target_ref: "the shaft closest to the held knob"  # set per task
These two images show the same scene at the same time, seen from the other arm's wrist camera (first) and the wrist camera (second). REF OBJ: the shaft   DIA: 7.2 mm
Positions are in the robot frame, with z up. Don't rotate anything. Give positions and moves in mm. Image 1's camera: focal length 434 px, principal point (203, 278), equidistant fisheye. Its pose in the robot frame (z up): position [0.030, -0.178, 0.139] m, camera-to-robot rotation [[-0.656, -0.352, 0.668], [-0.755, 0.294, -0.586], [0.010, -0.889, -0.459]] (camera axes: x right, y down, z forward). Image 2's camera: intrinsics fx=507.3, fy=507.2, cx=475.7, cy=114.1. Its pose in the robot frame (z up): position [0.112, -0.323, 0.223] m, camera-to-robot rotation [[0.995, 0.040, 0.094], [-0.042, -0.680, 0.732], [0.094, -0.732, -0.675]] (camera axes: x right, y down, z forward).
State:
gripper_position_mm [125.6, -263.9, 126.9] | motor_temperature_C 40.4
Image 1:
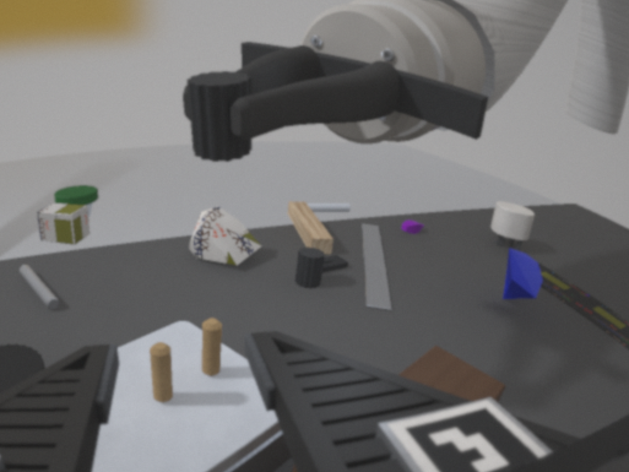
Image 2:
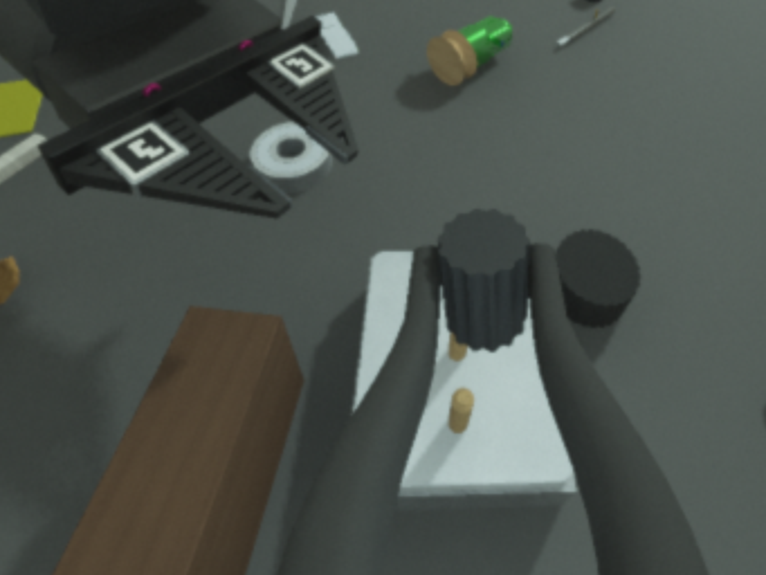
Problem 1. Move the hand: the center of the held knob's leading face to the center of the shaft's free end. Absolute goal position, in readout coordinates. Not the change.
[125.3, -260.9, 66.0]
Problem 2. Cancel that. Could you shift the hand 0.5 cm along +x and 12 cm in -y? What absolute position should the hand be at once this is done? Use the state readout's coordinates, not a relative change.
[130.6, -383.9, 126.9]
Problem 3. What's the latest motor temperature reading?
40.4 C
